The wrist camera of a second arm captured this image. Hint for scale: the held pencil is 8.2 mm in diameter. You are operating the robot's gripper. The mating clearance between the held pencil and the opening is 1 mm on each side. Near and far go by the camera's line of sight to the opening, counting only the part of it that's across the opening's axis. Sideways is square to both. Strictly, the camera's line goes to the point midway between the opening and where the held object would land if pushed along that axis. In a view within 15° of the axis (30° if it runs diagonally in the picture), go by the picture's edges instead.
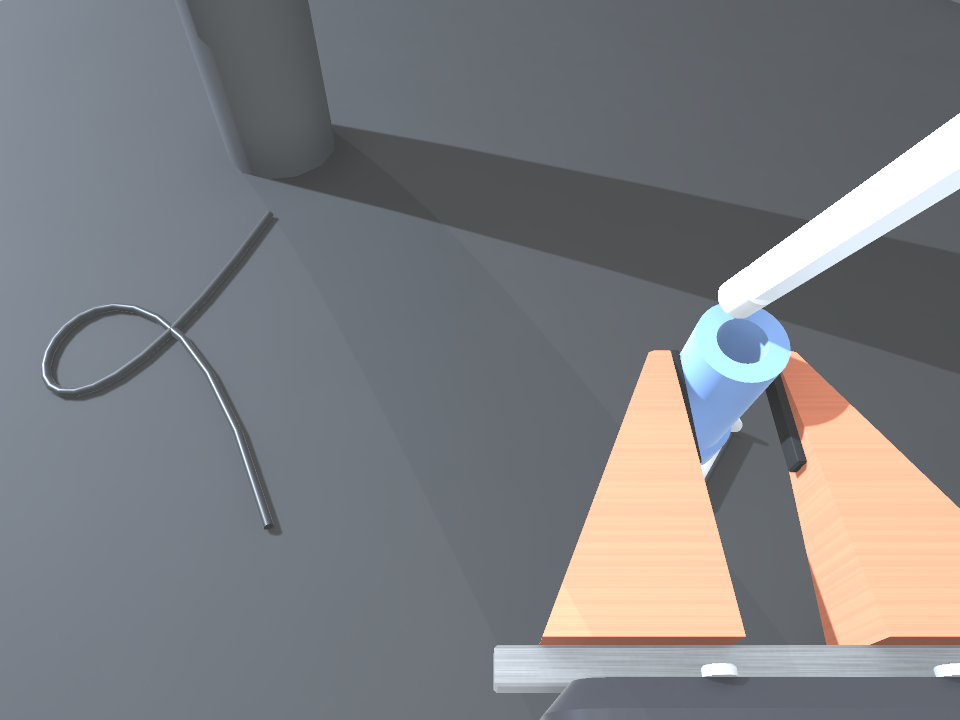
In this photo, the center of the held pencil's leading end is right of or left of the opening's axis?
Left

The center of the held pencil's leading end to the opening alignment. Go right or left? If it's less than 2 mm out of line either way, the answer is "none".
Right

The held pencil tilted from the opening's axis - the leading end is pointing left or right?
Left

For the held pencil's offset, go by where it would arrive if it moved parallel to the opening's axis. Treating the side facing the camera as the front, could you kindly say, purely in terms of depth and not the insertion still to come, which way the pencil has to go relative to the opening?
Toward the front

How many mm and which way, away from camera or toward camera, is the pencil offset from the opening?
6 mm away from the camera.
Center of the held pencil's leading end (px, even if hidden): (733, 301)
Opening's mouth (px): (742, 340)
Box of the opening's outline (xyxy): [716, 318, 769, 363]
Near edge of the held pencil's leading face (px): (726, 311)
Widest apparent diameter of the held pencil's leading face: 31 px
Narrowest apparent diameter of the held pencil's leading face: 24 px
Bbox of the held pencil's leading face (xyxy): [719, 287, 746, 315]
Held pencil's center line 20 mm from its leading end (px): (801, 256)
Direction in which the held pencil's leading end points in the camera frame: [-0.23, 0.31, 0.92]
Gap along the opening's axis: 1 mm
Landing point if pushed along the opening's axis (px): (731, 304)
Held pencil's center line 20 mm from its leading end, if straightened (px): (772, 238)
